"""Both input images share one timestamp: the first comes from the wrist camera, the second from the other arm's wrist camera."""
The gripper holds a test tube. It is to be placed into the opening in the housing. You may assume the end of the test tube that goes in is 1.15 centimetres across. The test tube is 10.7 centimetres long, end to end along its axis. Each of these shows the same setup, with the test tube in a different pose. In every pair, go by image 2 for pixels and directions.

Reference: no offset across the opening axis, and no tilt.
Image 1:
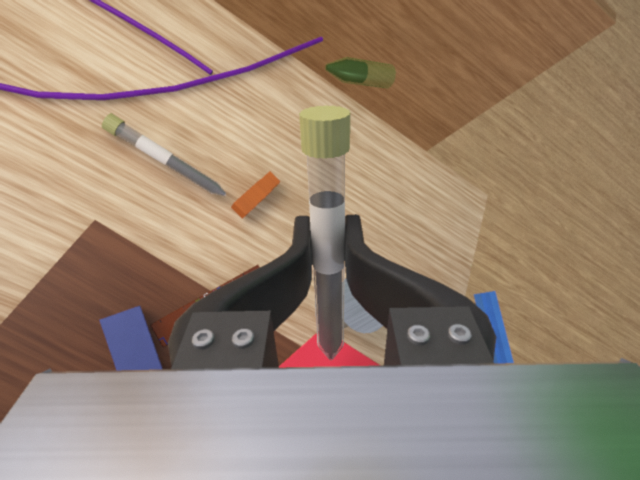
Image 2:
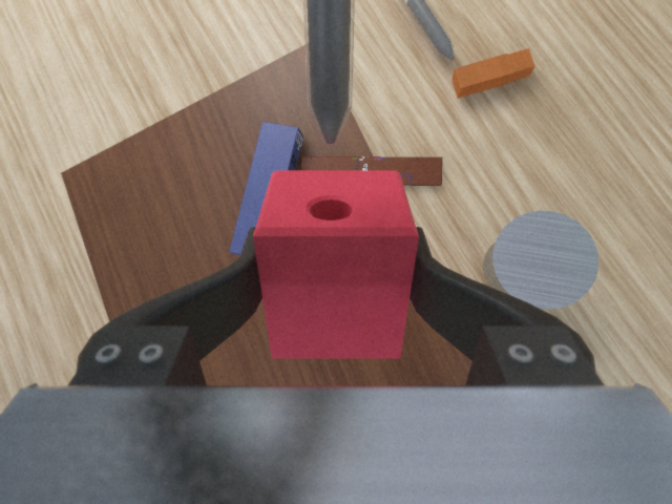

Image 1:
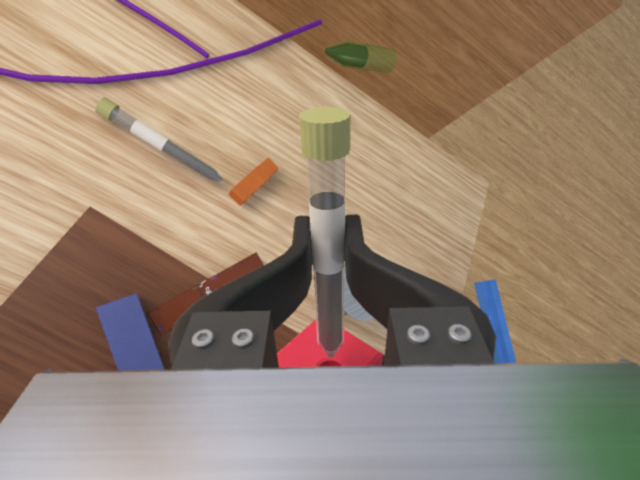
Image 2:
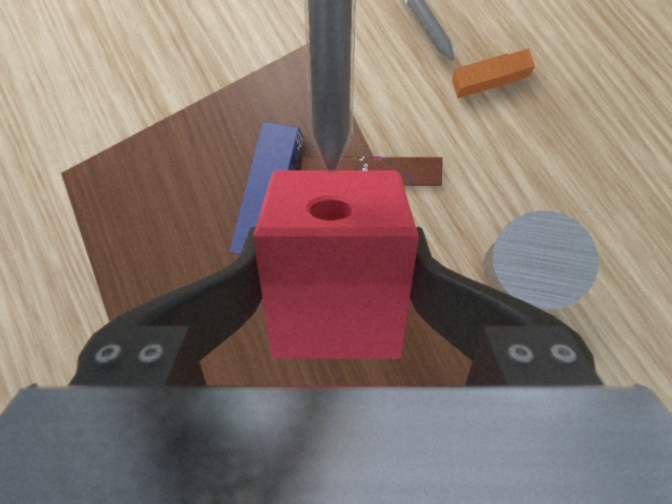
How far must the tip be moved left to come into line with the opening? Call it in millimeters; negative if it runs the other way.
0.2

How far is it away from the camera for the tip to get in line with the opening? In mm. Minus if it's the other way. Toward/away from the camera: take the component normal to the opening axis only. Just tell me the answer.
0.3

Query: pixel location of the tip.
(331, 170)

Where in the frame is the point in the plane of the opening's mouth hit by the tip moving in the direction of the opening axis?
(331, 207)

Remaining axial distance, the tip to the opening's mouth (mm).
12.0 mm

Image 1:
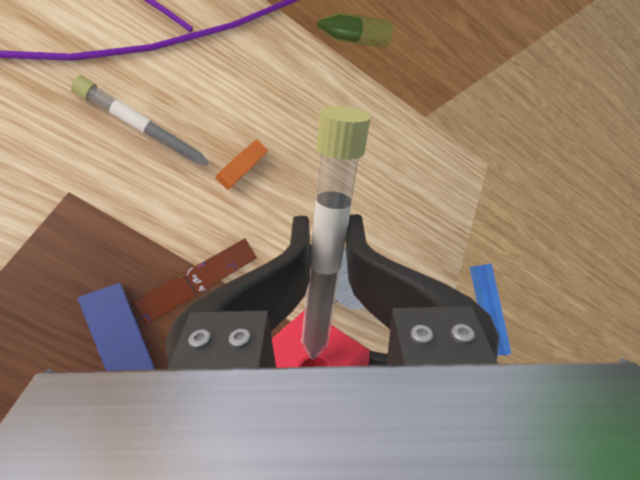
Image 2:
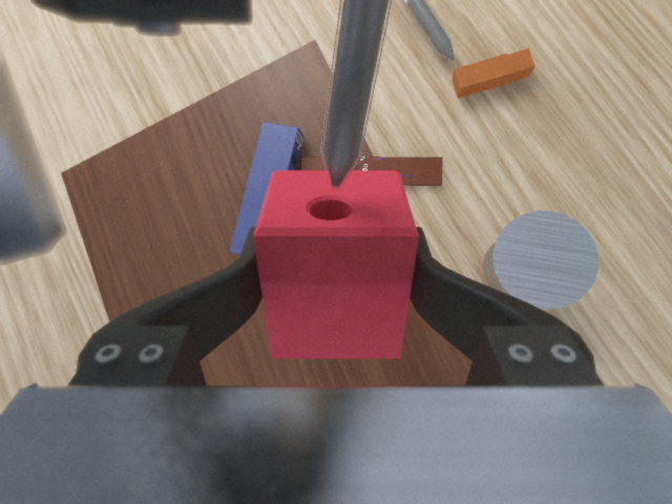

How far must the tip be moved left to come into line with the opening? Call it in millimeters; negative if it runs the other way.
1.4

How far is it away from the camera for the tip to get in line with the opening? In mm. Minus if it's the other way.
-1.7

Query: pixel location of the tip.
(335, 186)

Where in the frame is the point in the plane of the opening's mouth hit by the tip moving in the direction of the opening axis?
(335, 204)

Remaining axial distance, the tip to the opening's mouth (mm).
5.9 mm

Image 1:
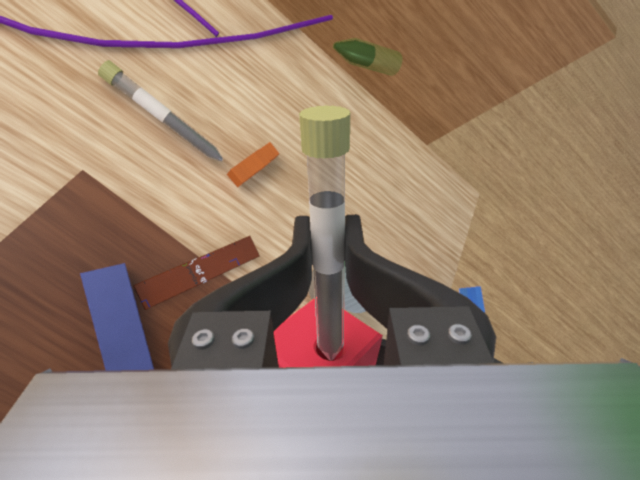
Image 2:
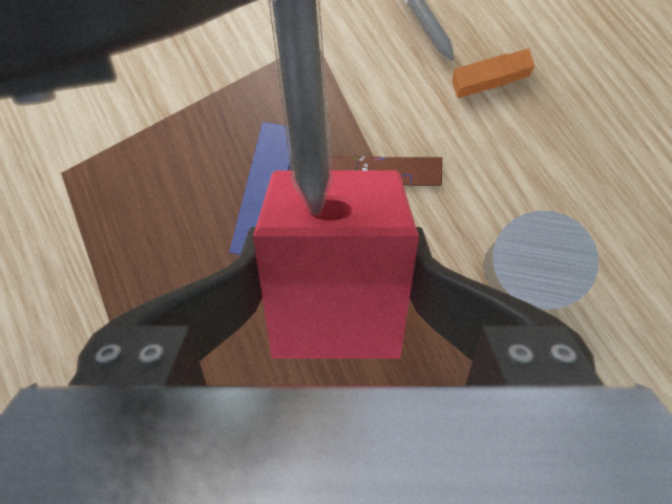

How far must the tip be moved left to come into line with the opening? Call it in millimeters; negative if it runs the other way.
-4.5

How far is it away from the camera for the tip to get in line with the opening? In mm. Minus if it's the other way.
4.0

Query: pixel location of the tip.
(315, 213)

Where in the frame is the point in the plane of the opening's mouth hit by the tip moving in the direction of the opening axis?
(315, 214)

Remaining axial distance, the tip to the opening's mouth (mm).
0.3 mm
